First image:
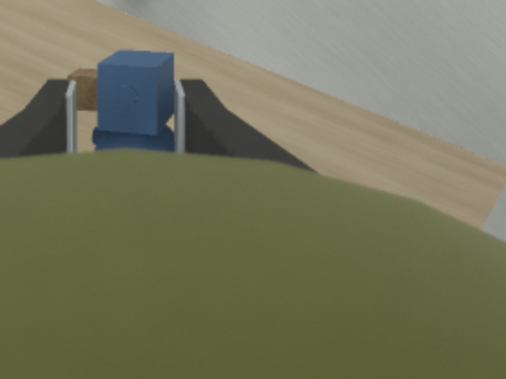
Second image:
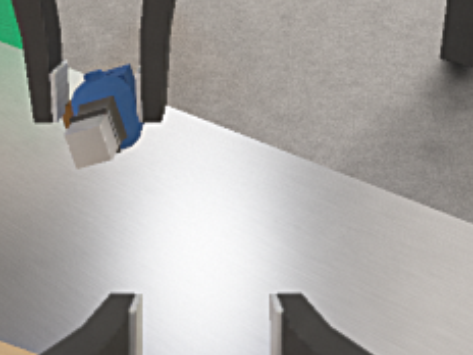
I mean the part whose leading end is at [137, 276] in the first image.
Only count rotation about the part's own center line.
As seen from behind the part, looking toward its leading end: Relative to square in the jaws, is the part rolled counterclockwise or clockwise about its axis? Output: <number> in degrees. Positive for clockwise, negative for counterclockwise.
+16.4

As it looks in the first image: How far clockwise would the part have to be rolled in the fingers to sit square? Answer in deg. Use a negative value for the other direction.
-16.4

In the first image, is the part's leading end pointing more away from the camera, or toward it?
away
